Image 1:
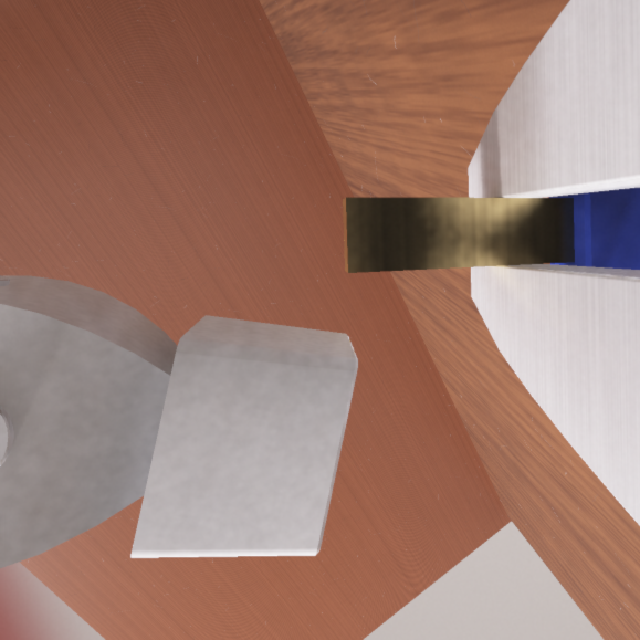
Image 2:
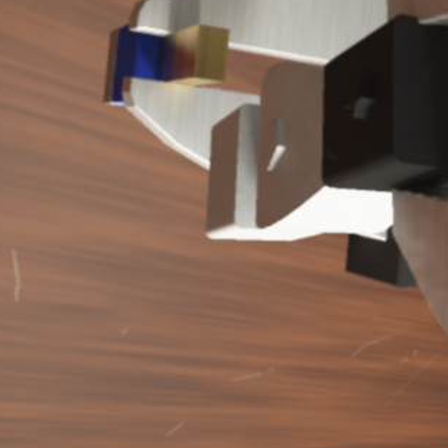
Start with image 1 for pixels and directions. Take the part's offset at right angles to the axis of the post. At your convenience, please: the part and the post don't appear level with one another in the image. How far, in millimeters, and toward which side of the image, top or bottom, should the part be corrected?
Toward the top, 21.6 mm

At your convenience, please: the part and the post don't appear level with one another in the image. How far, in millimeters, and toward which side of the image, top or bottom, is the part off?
Toward the bottom, 21.6 mm

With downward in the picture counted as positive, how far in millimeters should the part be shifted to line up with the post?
-21.6 mm

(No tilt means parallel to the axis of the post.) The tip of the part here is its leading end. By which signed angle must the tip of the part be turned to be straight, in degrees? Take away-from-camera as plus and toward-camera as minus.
-2°

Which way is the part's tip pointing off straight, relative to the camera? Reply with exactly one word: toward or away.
away

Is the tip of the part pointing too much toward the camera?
No

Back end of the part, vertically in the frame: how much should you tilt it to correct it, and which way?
13°, down

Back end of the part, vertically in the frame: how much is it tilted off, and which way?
13°, up

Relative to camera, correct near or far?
Far
